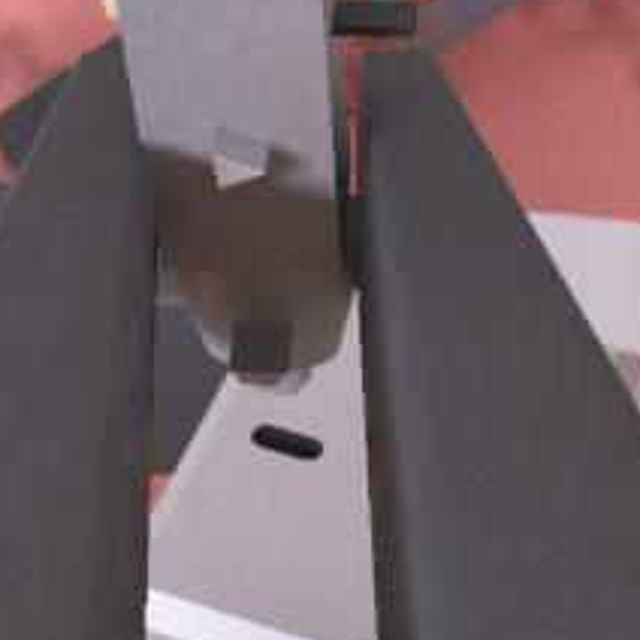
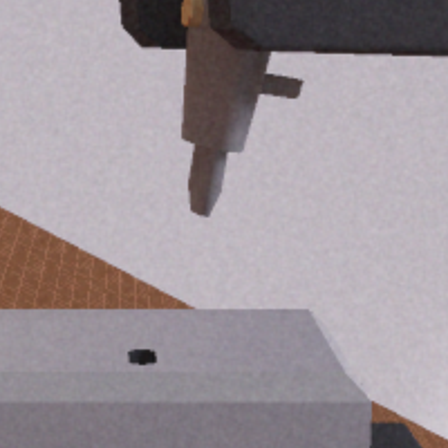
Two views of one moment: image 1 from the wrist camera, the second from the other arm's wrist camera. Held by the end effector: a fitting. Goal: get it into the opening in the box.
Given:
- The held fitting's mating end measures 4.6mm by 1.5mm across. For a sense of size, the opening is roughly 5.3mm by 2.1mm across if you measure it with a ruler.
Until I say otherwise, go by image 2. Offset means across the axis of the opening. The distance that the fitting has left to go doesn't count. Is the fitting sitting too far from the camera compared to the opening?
Yes

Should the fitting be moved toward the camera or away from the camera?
toward the camera

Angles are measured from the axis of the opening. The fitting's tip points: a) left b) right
a

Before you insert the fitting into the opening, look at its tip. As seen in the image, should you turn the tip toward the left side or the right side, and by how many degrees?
The right side, 9 degrees

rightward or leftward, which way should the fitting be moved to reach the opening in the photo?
leftward

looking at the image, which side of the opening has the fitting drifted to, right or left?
right

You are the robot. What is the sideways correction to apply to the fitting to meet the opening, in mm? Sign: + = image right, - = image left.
-4.2 mm
